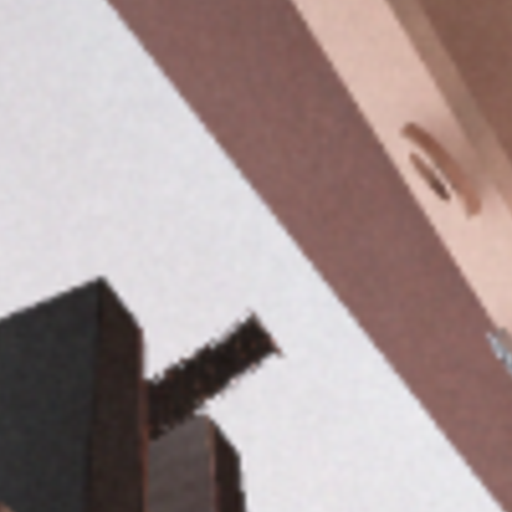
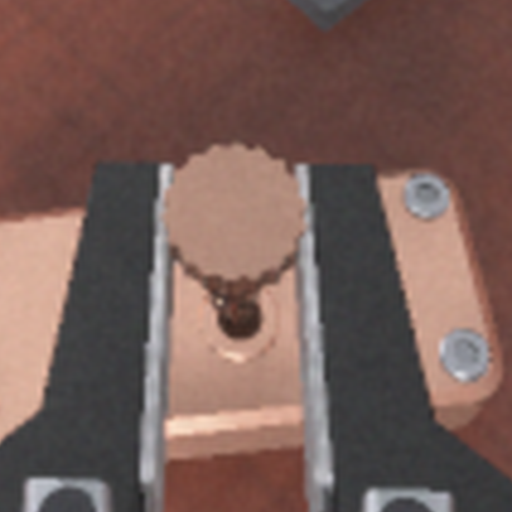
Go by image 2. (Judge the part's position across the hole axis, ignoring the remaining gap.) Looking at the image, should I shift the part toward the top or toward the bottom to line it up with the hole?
Shift it toward the top of the image.
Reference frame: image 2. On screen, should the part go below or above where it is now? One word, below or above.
above
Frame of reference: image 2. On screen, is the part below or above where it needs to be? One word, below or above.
below
